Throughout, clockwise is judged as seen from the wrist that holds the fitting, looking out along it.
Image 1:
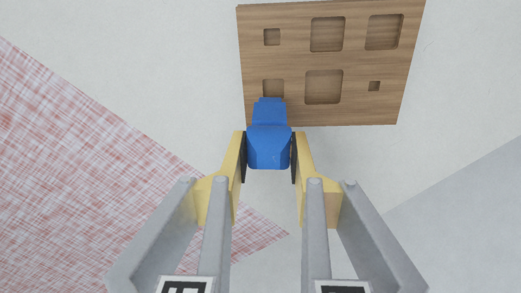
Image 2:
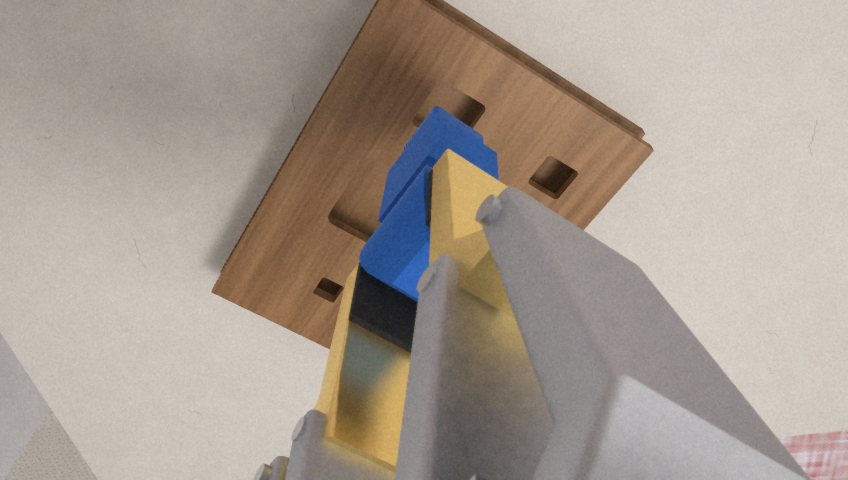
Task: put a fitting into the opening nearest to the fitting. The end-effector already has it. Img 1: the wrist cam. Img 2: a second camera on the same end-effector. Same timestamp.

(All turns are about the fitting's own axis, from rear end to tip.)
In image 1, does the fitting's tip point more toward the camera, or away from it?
Away

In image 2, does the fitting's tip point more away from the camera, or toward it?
Away
